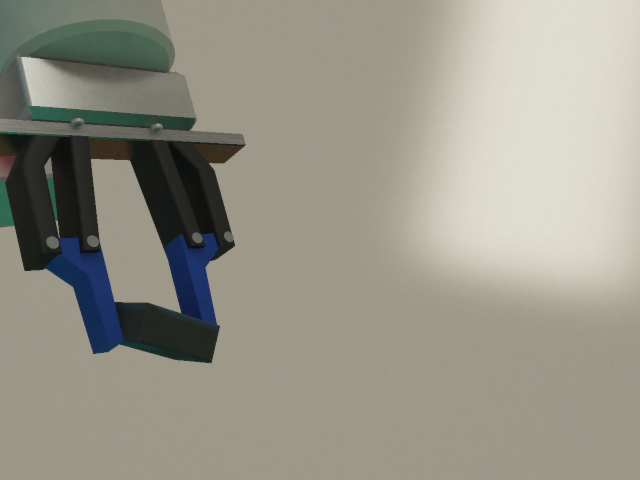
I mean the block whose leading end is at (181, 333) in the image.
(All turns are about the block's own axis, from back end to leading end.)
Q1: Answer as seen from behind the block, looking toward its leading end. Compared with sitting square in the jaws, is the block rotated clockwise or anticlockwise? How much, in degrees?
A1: anticlockwise, 19.8°

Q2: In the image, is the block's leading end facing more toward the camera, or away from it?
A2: toward

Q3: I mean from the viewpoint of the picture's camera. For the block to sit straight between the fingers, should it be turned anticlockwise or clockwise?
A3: anticlockwise
